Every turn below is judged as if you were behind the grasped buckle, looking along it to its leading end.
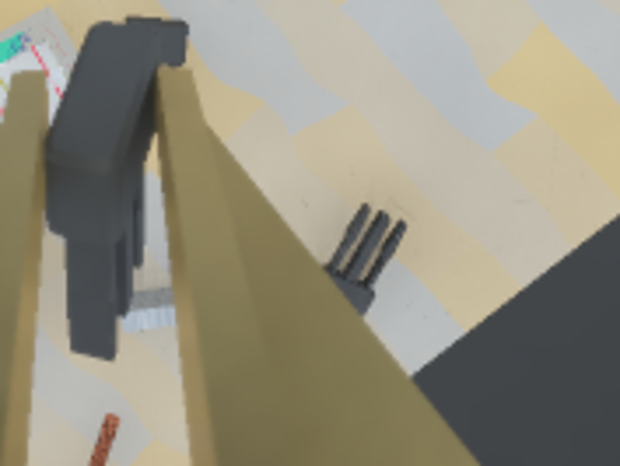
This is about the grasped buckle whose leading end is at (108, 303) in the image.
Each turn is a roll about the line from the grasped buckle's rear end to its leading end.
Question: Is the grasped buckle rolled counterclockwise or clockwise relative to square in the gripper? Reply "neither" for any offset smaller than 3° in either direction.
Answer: clockwise
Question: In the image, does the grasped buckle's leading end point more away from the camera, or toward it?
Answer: away
